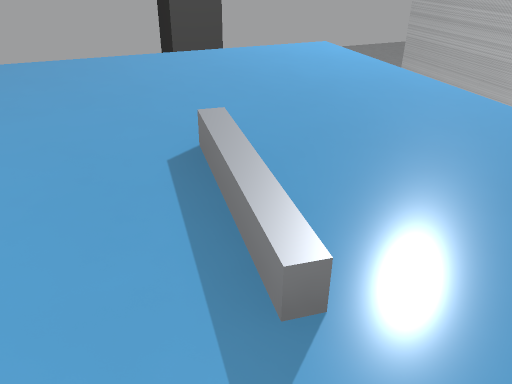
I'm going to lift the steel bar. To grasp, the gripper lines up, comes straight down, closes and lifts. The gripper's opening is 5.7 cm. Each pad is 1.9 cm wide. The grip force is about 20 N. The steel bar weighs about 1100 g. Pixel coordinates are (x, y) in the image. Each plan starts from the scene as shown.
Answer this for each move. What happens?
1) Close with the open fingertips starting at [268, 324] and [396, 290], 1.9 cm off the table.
The fingers miss it, and close on air.
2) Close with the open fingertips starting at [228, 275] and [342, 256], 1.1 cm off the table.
It swings in the fingers, since they grip too far from its center of mass.
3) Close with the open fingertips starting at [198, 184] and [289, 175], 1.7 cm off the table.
It's held firmly, and lifts cleanly.
